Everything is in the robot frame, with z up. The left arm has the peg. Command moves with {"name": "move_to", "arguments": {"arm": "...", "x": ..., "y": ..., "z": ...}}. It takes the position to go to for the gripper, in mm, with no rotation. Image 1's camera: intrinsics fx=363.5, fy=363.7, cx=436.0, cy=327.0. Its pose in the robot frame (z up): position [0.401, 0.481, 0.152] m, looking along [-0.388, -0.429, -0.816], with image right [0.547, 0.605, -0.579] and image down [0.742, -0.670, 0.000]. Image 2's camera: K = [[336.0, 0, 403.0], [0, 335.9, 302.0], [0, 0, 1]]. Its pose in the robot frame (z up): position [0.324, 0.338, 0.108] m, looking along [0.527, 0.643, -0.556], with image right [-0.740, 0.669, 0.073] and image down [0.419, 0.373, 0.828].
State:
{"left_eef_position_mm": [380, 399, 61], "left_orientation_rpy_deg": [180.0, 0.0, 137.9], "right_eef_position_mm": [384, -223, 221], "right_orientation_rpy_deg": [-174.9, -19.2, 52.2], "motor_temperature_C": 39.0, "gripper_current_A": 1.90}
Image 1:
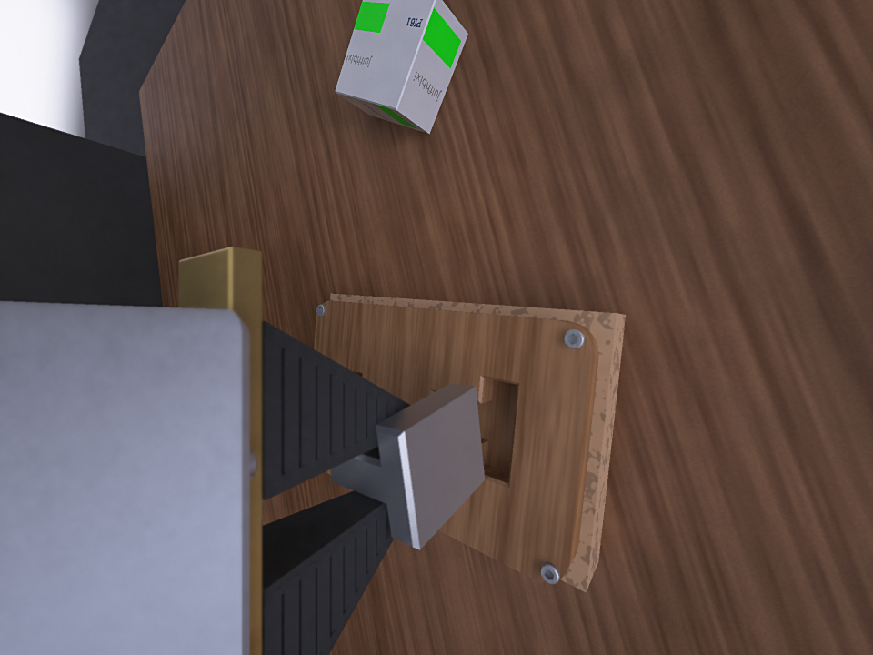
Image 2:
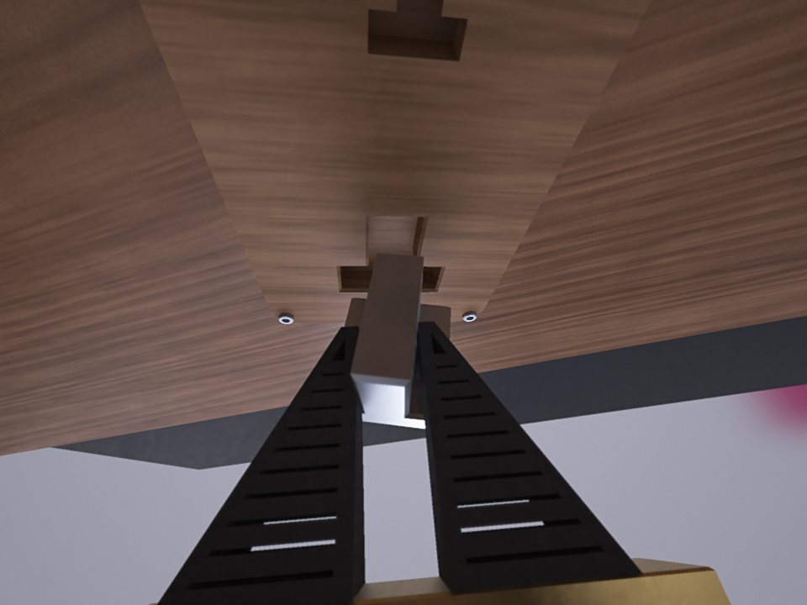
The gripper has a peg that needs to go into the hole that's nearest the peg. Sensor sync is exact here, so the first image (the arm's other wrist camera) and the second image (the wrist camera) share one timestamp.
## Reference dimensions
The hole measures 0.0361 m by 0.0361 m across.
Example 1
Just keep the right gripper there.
{"name": "move_to", "arguments": {"arm": "right", "x": 384, "y": -223, "z": 221}}

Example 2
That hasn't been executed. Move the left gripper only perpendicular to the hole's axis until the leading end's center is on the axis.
{"name": "move_to", "arguments": {"arm": "left", "x": 383, "y": 400, "z": 61}}
